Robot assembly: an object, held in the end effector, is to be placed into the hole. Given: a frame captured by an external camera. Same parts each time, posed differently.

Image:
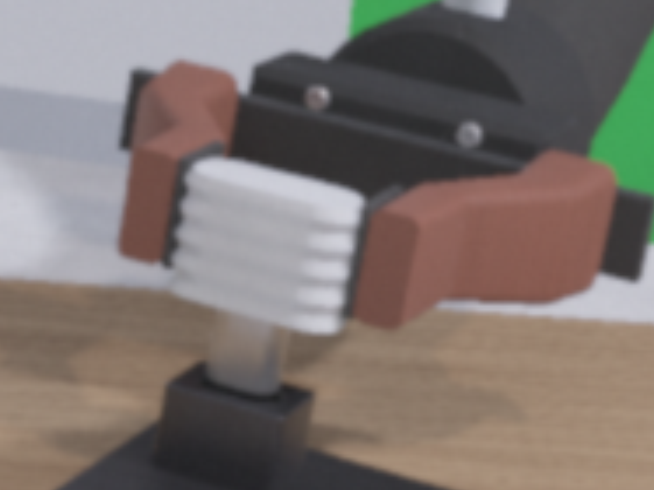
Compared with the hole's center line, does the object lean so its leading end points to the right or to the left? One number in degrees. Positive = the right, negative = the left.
0.0

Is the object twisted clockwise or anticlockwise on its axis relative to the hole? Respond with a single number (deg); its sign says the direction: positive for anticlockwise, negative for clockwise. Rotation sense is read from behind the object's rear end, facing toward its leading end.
0.0

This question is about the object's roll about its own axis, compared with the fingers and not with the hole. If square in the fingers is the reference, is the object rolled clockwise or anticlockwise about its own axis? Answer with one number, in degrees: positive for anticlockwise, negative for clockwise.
0.0

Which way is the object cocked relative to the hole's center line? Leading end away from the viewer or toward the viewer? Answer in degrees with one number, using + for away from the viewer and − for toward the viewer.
0.0

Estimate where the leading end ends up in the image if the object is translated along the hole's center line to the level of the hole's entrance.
(241, 387)

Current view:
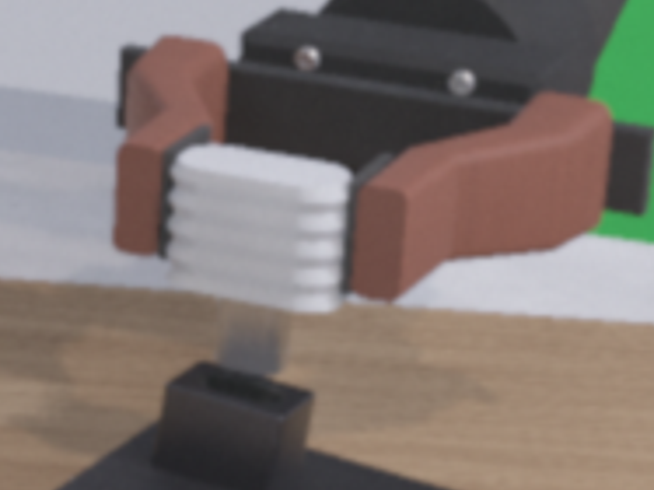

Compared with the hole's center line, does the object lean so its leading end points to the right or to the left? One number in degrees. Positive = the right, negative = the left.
+6.0

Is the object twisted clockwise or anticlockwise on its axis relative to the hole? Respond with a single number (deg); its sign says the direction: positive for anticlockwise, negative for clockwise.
0.0

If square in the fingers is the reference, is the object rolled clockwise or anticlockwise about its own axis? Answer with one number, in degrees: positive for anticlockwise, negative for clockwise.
0.0

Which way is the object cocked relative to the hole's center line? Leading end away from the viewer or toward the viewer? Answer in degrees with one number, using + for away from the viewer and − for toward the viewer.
+3.8

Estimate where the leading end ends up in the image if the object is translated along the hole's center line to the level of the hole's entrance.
(247, 385)

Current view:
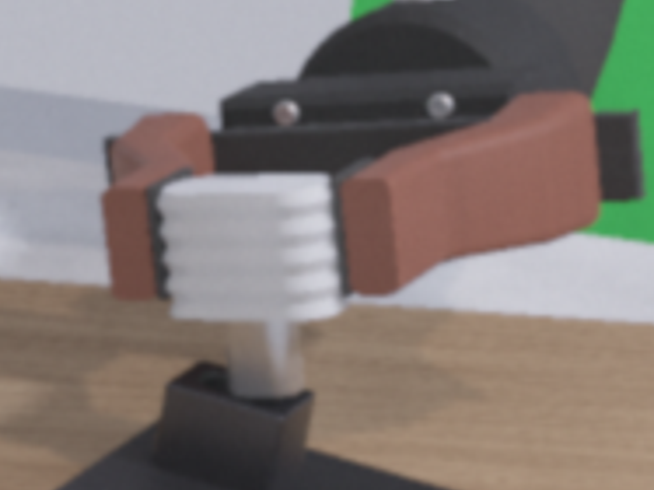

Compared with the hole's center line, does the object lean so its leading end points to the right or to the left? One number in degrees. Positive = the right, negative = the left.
+15.9

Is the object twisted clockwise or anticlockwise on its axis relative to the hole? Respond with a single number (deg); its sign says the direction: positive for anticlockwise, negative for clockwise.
-6.0

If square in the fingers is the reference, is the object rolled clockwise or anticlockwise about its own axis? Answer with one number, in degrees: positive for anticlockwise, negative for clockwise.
-6.0

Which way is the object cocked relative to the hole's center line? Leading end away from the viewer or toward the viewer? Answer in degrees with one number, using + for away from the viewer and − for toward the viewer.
-3.7

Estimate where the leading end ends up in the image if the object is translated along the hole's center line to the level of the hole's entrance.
(265, 400)

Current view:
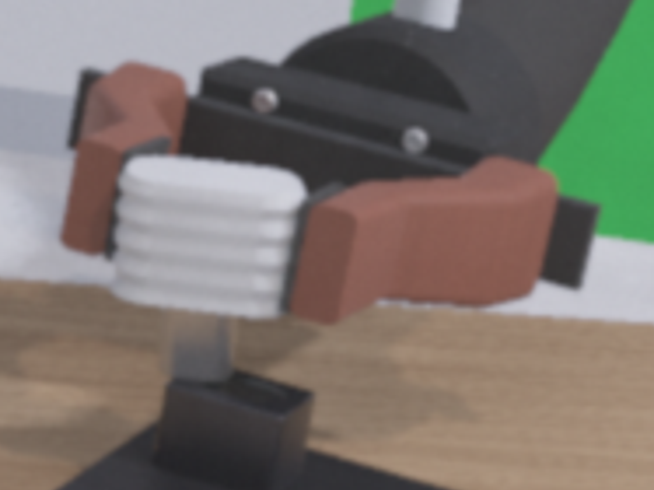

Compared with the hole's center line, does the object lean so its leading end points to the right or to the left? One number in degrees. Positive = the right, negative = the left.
+4.0

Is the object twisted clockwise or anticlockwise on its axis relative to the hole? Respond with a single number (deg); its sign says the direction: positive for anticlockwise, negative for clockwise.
+16.5

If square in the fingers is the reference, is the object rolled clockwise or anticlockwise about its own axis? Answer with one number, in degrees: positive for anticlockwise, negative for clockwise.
+16.7

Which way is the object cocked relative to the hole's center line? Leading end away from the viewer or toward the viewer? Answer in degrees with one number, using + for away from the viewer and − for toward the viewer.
+4.0

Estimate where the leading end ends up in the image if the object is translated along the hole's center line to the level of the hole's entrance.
(194, 374)

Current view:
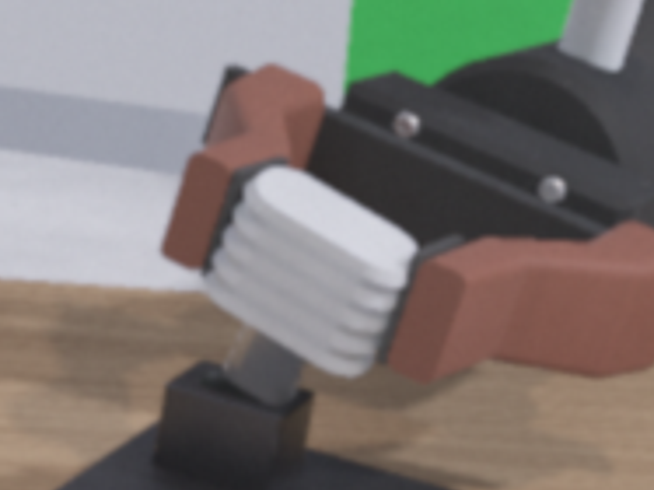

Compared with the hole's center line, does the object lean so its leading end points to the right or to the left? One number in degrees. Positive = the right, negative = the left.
-12.8

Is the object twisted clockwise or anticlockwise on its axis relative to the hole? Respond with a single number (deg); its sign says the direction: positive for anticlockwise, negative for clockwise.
+0.3

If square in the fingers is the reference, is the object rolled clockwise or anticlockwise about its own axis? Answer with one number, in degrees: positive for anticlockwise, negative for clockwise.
+6.9

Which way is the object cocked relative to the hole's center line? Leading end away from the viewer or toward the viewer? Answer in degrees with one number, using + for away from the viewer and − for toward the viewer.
+16.1

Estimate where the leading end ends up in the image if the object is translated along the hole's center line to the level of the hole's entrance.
(255, 394)

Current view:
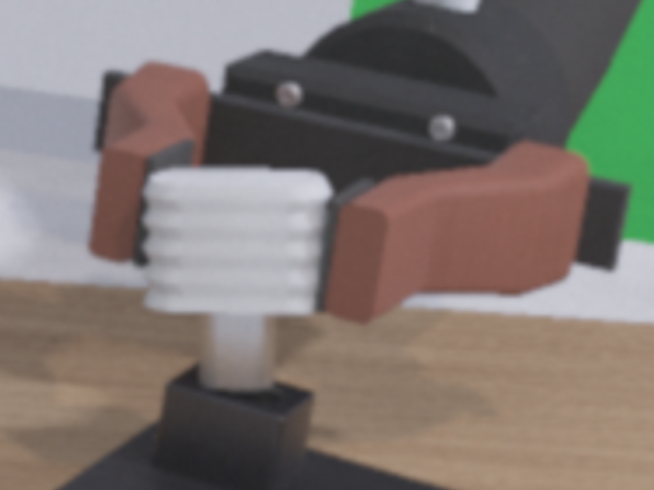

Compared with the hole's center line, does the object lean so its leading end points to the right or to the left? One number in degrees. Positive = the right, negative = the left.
+9.7

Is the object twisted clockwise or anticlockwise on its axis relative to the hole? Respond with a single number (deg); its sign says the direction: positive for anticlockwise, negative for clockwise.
+17.1

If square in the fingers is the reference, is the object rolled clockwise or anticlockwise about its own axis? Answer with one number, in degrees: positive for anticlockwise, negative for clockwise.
+17.0

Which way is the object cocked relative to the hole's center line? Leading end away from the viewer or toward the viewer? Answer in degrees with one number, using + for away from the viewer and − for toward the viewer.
-3.5

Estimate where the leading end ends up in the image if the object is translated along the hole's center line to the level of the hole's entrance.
(235, 390)
